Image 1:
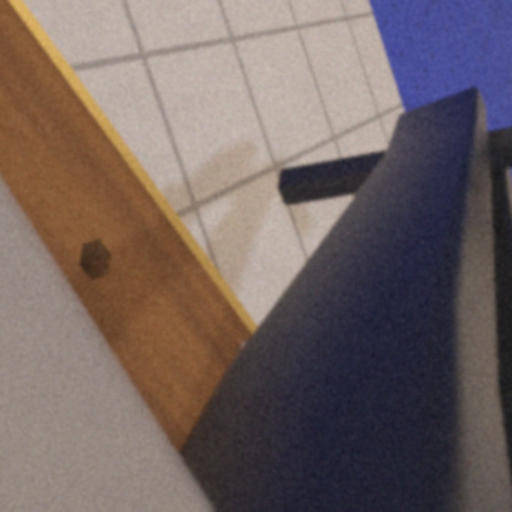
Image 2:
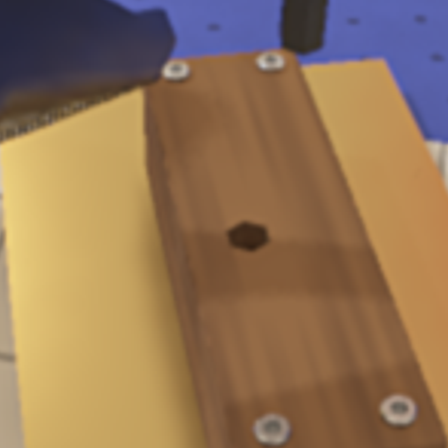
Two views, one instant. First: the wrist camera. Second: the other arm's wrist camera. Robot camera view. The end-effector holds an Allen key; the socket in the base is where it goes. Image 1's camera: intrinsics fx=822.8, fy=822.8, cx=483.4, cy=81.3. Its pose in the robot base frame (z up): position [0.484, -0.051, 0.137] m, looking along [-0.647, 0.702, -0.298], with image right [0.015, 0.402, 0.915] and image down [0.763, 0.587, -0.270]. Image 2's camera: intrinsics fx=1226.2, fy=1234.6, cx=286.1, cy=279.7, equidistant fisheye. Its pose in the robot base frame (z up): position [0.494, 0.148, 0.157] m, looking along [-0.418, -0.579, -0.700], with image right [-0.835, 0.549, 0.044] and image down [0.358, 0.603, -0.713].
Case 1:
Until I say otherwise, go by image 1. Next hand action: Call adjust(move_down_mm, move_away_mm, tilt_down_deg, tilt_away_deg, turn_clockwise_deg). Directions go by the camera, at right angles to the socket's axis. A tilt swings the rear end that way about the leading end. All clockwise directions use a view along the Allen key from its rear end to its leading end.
adjust(3.1, -5.4, -5, -3, -8)
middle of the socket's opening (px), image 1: [95, 259]
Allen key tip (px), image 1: [286, 187]
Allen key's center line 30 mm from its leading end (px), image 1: [468, 155]
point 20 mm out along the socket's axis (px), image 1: [196, 232]
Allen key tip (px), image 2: [300, 43]
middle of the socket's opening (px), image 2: [248, 236]
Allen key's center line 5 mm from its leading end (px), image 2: [303, 13]
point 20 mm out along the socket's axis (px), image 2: [251, 129]
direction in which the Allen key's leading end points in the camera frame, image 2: [-0.07, 0.64, 0.76]
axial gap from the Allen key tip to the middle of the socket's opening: 33.9 mm
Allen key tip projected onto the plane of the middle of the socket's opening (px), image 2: [289, 231]
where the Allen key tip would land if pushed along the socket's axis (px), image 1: [115, 234]

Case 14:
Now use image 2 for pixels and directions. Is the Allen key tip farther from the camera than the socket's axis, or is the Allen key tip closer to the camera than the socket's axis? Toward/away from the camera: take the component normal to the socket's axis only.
farther

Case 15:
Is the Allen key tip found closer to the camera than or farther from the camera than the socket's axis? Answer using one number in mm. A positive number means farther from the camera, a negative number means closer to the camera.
1.4

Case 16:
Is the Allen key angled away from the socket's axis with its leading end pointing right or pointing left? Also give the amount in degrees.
left, 1.5 deg
